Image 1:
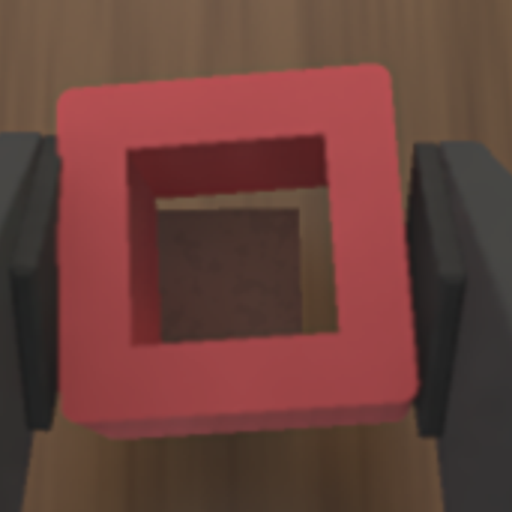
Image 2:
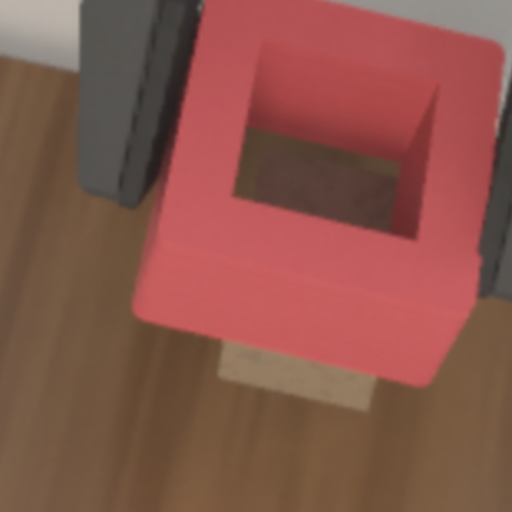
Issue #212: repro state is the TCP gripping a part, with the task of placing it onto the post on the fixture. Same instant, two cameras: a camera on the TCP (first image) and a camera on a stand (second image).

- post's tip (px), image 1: (222, 285)
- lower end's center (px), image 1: (247, 278)
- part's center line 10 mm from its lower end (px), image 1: (236, 255)
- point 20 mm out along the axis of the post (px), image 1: (220, 232)
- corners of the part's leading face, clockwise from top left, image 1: (96, 147), (386, 124), (411, 421), (101, 440)
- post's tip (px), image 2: (326, 232)
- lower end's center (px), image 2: (303, 218)
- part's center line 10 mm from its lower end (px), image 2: (324, 169)
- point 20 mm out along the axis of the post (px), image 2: (348, 128)
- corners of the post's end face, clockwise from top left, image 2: (263, 147), (417, 181), (391, 321), (232, 285)
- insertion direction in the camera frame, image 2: [-0.06, 0.62, 0.78]
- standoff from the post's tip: 2 mm
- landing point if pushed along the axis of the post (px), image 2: (301, 228)
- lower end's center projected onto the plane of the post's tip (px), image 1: (247, 283)
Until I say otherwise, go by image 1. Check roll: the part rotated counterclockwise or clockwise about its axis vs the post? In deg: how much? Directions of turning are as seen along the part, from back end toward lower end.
2.0° counterclockwise
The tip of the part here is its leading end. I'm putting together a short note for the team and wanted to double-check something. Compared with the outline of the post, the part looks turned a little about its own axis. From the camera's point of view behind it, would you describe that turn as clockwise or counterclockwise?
Counterclockwise
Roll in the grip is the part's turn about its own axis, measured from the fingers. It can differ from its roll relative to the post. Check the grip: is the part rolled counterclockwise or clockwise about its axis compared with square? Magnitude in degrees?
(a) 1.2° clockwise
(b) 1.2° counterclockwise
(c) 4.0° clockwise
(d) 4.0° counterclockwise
d
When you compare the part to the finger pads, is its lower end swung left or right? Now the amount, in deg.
5.9° right
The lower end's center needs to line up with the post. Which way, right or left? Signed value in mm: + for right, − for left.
-2
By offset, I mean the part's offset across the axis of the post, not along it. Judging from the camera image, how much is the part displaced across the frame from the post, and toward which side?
2 mm toward the right
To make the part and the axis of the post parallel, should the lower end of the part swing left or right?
left
